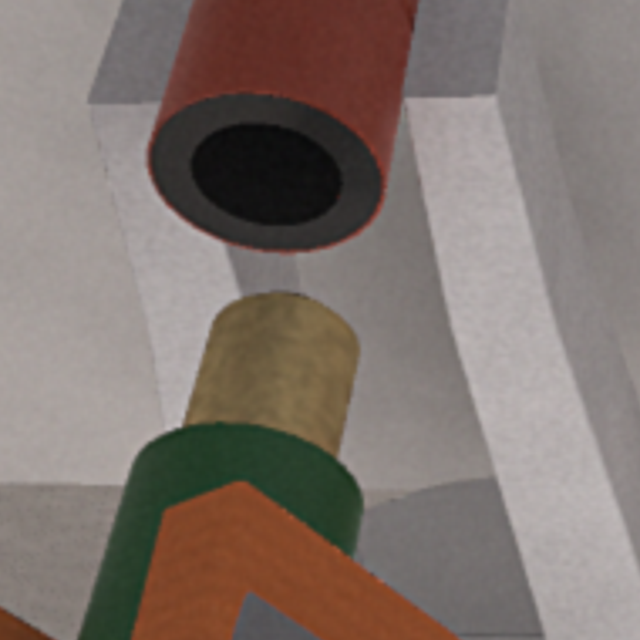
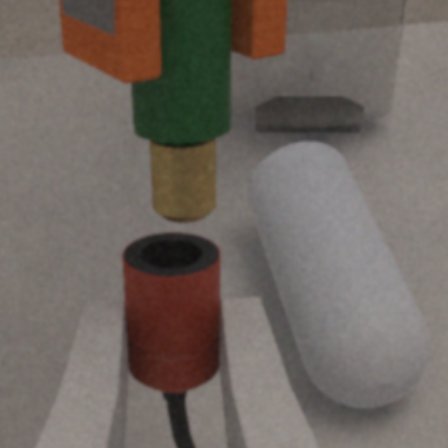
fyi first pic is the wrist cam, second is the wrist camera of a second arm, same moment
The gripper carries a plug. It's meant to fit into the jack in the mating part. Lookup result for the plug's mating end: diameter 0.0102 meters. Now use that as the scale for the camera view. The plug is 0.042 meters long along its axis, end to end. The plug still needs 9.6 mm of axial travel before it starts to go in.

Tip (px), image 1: [289, 326]
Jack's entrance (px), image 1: [267, 175]
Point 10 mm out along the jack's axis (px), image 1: [240, 284]
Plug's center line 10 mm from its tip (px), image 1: [260, 443]
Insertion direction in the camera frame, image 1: [0.01, -0.69, 0.72]
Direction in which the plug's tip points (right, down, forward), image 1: [0.03, -0.67, 0.75]
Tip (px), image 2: [184, 214]
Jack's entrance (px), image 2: [171, 253]
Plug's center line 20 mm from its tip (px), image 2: [181, 87]
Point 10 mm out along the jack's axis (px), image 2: [170, 199]
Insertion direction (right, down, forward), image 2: [0.02, 0.84, 0.54]
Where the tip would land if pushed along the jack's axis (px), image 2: [185, 267]
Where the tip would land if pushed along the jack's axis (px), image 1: [312, 222]

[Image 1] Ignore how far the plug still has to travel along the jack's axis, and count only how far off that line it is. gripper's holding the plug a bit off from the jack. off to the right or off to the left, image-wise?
to the right

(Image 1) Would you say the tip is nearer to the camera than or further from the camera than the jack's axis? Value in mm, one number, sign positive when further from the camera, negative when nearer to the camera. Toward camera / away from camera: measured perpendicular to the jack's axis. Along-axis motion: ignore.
+4.0

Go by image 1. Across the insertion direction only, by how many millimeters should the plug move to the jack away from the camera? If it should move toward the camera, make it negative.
-4.0 mm

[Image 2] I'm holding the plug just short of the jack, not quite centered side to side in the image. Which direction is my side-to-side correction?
Leftward.
